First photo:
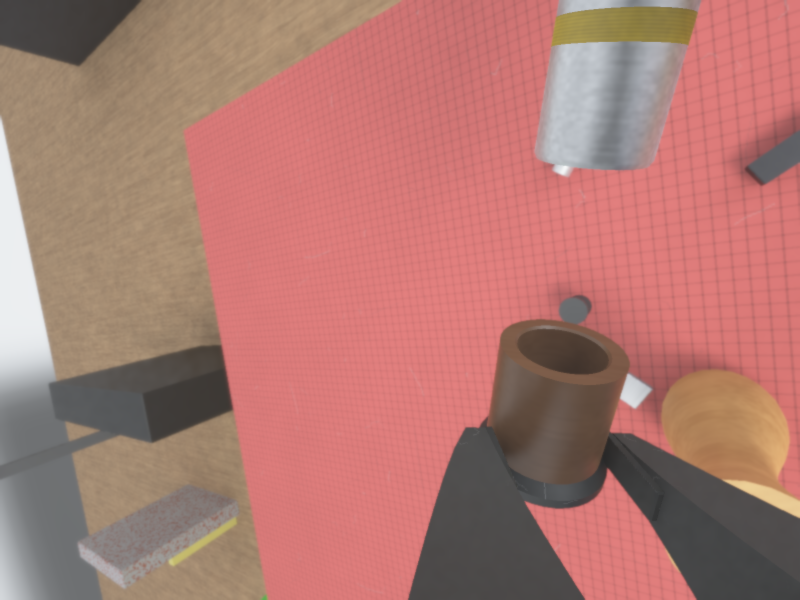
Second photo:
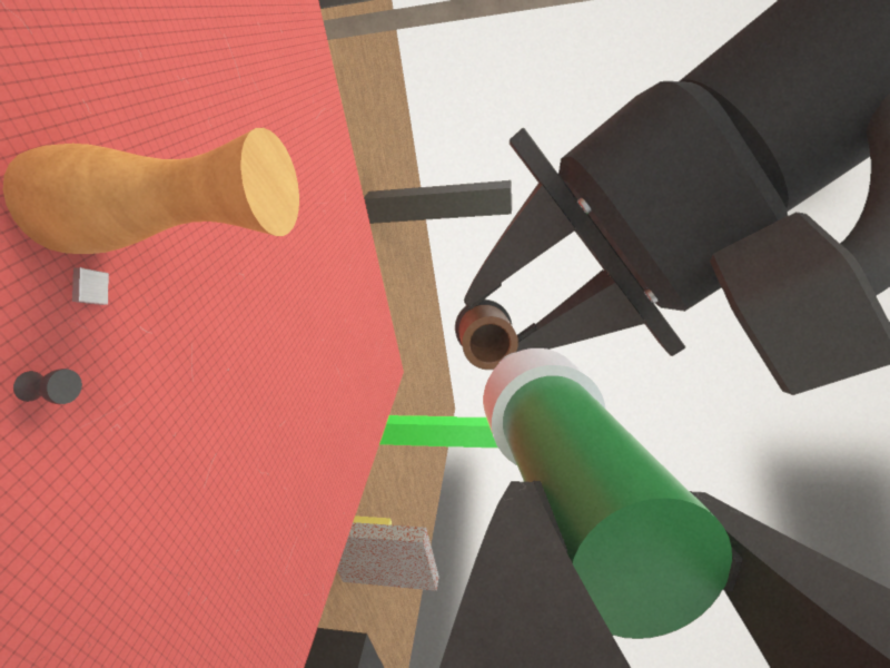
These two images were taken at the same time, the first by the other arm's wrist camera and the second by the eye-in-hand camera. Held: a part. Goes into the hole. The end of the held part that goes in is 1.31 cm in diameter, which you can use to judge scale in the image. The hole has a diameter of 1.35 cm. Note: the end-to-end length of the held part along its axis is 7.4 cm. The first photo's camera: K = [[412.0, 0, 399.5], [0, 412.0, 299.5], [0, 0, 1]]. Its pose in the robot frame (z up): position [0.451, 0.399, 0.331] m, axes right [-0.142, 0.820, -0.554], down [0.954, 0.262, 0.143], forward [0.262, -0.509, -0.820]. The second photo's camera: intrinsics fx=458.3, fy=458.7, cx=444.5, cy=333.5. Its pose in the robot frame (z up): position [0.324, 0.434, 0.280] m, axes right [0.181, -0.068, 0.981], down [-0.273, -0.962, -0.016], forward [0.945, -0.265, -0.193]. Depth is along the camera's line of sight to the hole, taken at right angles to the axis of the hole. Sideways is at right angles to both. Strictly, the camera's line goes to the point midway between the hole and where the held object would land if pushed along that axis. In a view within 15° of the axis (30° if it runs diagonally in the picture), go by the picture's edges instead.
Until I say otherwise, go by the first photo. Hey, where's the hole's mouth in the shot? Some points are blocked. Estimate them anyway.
x=562, y=347
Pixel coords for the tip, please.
x=590, y=160
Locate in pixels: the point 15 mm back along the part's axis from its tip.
x=624, y=7
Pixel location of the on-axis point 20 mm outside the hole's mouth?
x=590, y=220
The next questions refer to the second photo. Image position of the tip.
x=517, y=373
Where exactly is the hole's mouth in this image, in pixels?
x=490, y=343
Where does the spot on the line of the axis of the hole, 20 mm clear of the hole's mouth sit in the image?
x=498, y=363
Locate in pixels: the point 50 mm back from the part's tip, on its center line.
x=581, y=468
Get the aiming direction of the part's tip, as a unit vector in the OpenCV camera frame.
[-0.07, -0.24, 0.97]
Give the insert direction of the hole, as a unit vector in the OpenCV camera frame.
[-0.02, -0.26, 0.96]
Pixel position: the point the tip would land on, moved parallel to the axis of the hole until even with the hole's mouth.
x=503, y=345
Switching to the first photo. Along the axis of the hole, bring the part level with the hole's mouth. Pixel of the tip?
x=548, y=358
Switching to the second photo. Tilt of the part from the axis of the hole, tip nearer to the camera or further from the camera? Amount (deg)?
0 deg
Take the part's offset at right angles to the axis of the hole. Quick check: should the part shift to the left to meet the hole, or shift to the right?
It should shift to the left.
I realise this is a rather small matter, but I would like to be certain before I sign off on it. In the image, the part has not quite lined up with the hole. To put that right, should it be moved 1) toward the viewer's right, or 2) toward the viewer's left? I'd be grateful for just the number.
2
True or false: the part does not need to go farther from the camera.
True
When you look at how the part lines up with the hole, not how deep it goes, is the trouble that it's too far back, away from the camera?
Yes
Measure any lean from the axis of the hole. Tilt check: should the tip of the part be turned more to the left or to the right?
right
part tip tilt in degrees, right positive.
-3
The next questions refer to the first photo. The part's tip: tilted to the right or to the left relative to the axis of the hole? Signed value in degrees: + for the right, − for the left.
-1
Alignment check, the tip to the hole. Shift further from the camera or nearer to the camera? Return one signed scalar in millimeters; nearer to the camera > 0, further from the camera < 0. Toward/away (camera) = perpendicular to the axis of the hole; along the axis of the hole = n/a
-4.2
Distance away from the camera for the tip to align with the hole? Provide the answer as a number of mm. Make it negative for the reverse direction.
+4.2
